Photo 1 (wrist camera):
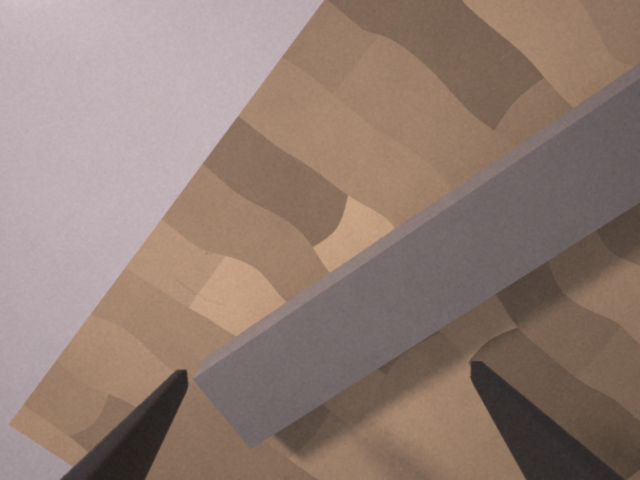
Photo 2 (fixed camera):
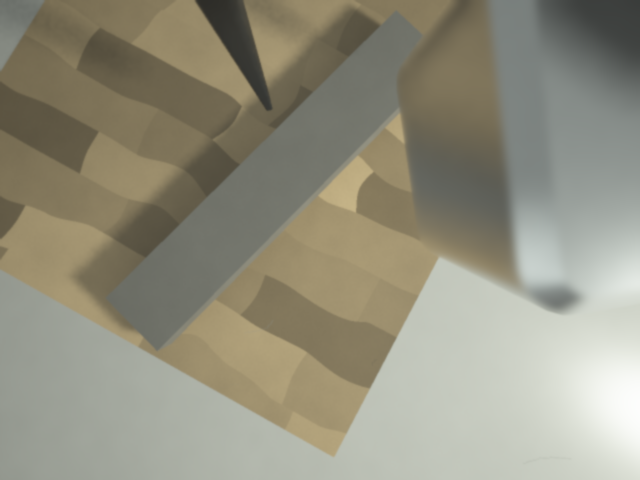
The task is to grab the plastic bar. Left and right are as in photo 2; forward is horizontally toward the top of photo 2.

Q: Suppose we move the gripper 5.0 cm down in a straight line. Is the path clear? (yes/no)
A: no
